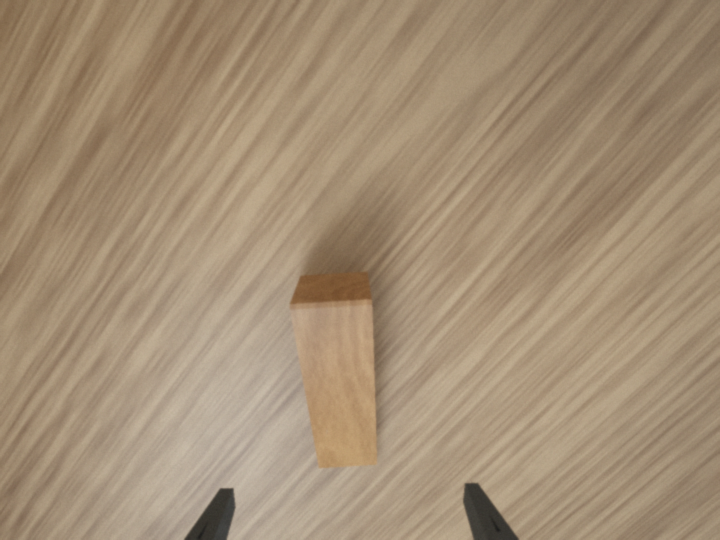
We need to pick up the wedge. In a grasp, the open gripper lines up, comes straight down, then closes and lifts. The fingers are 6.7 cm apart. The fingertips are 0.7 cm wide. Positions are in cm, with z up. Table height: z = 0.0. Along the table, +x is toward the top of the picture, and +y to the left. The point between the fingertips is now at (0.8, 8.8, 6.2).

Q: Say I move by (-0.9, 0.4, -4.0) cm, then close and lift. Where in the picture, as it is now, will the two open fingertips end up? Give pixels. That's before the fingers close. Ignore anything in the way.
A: (253, 430) and (423, 427)

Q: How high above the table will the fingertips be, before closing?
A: 2.2 cm

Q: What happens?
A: The fingers miss it, and close on air.

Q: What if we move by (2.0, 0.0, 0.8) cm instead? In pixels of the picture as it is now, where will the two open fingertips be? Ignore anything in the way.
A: (218, 462) and (478, 457)

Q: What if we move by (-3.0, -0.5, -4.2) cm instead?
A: (281, 468) and (441, 465)

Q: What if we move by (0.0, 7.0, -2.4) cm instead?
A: (49, 443) and (245, 439)

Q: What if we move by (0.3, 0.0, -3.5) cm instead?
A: (260, 413) and (438, 410)

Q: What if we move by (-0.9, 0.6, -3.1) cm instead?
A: (243, 448) and (423, 445)

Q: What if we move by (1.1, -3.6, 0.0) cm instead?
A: (358, 464) and (589, 459)
